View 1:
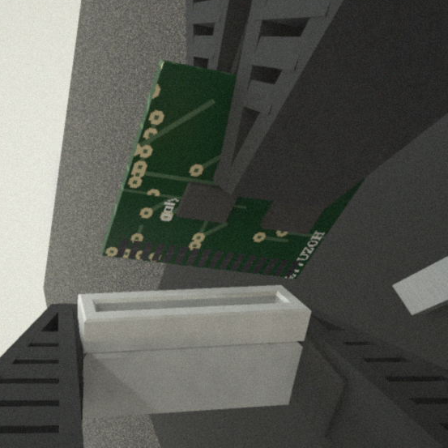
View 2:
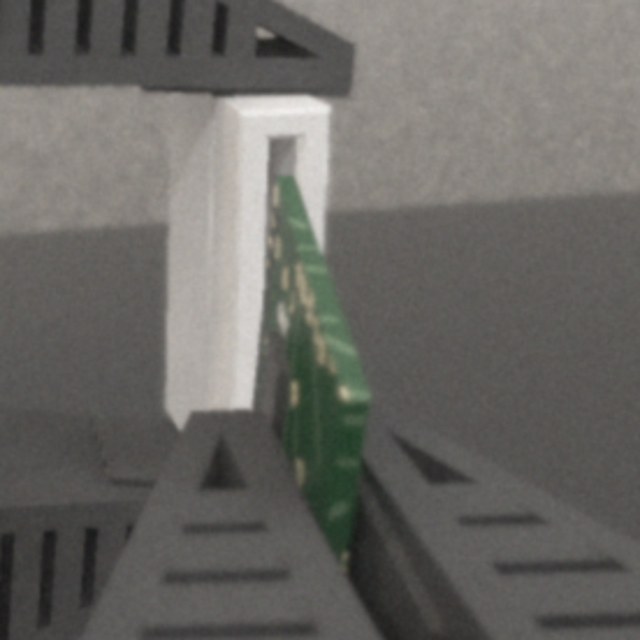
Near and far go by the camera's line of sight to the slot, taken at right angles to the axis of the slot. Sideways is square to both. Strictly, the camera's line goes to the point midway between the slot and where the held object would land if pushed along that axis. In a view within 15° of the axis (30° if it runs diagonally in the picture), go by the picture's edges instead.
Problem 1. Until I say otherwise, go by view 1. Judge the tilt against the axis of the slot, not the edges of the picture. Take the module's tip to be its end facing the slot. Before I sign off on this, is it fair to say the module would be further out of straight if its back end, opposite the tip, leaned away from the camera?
No
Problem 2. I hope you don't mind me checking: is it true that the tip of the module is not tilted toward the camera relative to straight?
Yes
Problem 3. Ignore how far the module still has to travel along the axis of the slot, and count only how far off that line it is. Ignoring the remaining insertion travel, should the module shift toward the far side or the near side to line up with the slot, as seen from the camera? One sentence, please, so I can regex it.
It should shift toward the far side.
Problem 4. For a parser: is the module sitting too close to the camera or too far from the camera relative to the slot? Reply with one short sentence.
It is too close to the camera.
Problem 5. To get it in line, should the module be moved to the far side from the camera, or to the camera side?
To the far side from the camera, 5 mm.
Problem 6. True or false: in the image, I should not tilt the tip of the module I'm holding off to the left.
True
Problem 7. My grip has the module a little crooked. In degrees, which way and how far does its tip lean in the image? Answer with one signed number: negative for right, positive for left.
14.8°
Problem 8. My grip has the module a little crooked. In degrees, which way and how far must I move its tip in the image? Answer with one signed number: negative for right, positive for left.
-14.8°
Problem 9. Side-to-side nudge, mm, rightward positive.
-1 mm
